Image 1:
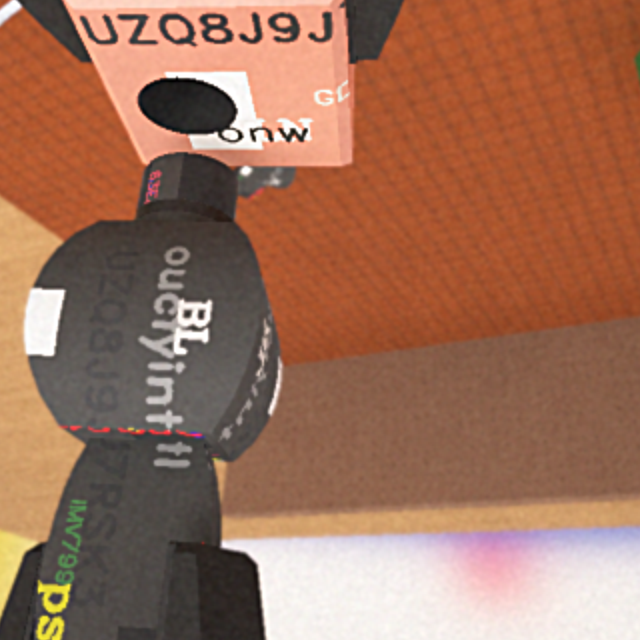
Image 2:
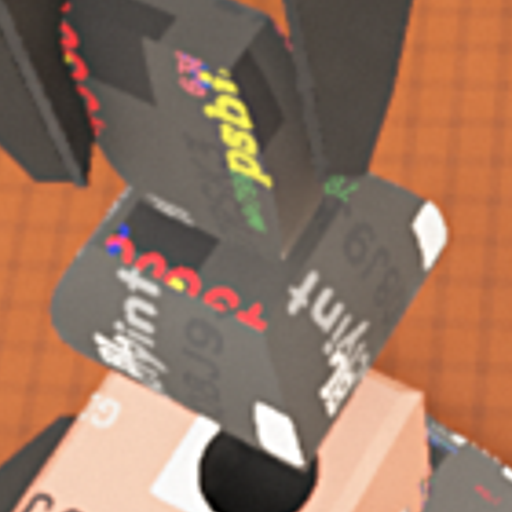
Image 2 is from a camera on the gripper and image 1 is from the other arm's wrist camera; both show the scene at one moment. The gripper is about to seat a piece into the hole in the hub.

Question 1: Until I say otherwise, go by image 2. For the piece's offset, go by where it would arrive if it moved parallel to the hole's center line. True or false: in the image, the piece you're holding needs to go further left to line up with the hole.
True
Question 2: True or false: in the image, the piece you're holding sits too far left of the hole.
False
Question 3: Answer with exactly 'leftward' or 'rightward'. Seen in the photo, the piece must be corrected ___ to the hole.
leftward
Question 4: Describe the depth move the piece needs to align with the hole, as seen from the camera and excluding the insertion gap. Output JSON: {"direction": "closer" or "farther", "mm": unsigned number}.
{"direction": "closer", "mm": 6}
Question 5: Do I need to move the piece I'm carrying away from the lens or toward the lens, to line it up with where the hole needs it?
I need to move it toward the lens.
